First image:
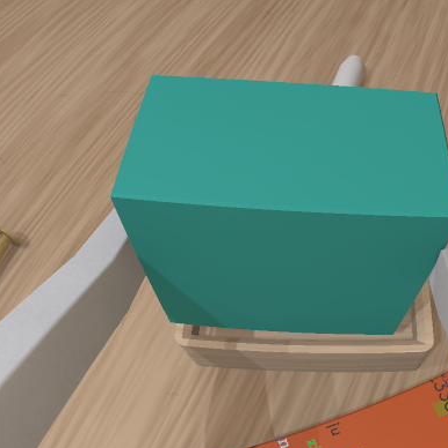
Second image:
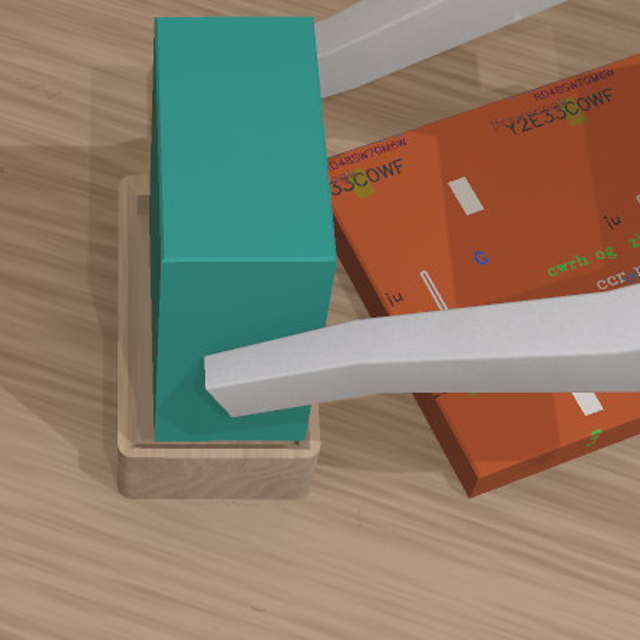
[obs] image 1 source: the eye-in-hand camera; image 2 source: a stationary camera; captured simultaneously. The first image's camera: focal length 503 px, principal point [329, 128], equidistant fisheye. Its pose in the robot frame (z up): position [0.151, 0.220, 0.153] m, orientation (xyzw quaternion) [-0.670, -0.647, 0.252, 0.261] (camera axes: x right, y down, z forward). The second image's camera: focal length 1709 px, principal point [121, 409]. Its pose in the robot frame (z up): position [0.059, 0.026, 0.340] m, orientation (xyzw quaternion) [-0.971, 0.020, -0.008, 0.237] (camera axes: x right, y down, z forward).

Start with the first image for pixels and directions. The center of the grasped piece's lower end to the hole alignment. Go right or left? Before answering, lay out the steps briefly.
Leading end at [284, 281], hole at [304, 283]
Gap along the axis ≈ 3.9 mm
Pushed straight in, it lands at [285, 286]
Its miss has a component of 20.0 px left
Scale that way ≈ 3.51 px/mm
Offset = 20.0 / 3.51 = 5.7 mm
Final answer: right
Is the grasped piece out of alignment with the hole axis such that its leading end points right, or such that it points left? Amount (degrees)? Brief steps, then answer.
Leading end at [284, 281]
50 mm back along its center line: [288, 173]
If it were straight, that would be at [265, 172]
The difference has a component of 22.9 px right
At about 5.08 px/mm, that's 22.9 / 5.08 = 4.5 mm
Its tail end leans asin(4.5 / 50) = 5° that way, so its leading end points left
Final answer: left, 5 degrees
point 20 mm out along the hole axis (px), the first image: [301, 250]
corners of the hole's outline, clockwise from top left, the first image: [205, 229], [409, 232], [418, 337], [189, 332]
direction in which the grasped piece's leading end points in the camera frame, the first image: [-0.09, 0.68, 0.73]
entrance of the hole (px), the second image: [215, 310]
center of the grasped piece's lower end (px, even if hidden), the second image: [223, 323]
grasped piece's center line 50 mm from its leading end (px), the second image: [237, 169]
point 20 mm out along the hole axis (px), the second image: [220, 260]
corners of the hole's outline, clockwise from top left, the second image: [136, 190], [287, 190], [300, 440], [137, 439]
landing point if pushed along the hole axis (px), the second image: [222, 332]
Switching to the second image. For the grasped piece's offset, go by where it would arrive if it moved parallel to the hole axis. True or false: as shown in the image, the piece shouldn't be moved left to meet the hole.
False
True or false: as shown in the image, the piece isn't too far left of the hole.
True
